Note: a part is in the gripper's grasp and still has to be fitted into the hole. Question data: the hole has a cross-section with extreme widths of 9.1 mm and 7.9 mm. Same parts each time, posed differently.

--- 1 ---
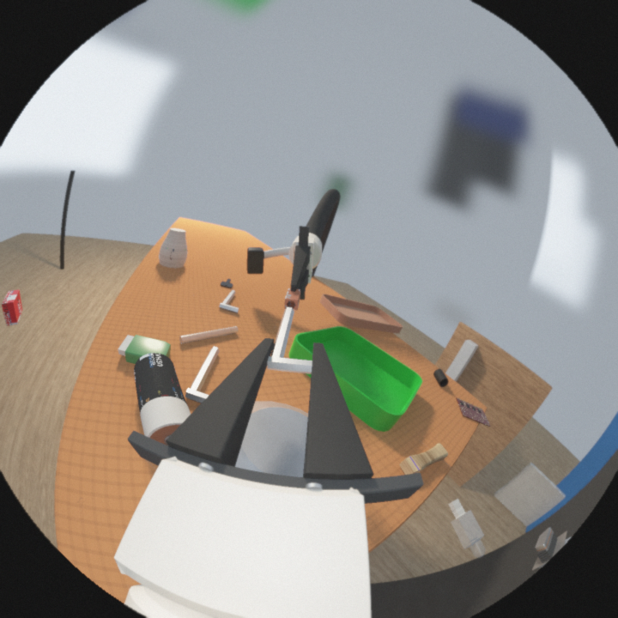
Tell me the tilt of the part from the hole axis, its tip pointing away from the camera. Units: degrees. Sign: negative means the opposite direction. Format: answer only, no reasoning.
0.0
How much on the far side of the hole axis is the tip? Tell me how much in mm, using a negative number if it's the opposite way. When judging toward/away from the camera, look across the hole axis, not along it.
0
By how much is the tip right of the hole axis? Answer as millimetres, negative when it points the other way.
0
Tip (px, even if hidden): (289, 310)
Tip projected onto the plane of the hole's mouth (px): (291, 304)
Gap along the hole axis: 11 mm

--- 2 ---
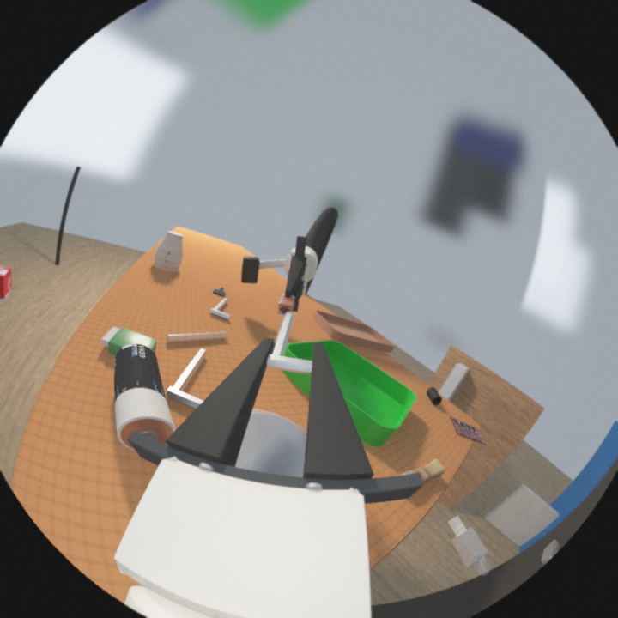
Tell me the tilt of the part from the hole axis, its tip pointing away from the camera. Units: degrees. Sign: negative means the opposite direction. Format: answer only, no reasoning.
-1.2
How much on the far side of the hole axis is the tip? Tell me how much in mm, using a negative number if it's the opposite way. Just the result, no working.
2
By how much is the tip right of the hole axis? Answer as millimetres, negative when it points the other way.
5
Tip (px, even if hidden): (289, 314)
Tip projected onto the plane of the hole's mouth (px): (289, 313)
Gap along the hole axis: 3 mm

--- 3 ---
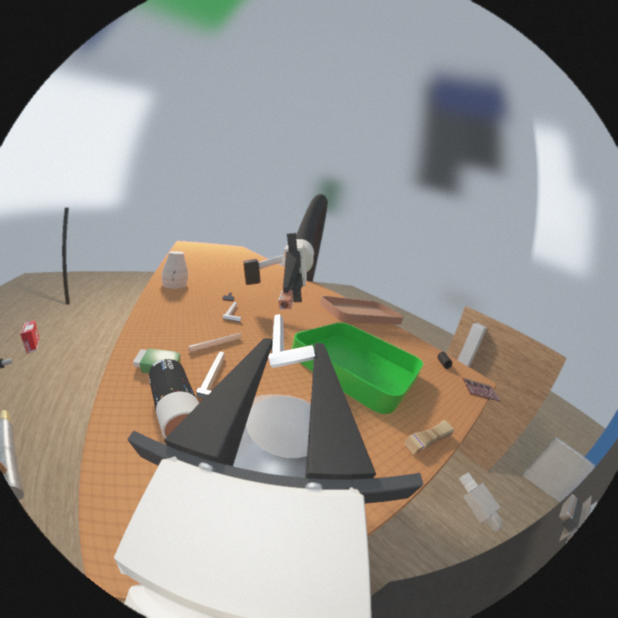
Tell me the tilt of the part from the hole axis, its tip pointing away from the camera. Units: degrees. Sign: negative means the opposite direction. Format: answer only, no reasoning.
10.1
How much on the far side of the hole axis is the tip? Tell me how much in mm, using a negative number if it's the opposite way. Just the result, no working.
0
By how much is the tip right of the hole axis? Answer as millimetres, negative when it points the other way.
-2
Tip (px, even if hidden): (278, 318)
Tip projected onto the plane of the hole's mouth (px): (282, 304)
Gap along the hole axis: 29 mm

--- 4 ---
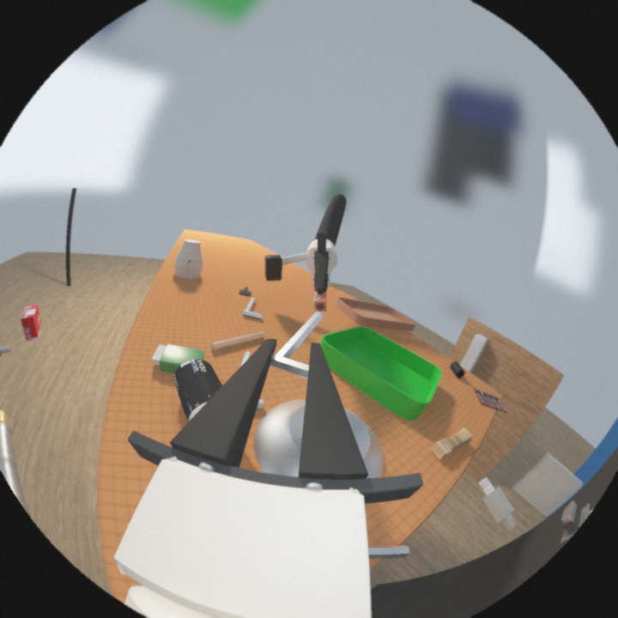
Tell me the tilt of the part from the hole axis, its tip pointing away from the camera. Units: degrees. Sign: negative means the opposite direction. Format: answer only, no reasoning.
0.5
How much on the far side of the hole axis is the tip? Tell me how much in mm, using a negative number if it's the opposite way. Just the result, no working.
-5
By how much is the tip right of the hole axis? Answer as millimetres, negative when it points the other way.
-1
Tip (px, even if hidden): (318, 315)
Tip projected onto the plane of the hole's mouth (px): (319, 302)
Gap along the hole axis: 26 mm
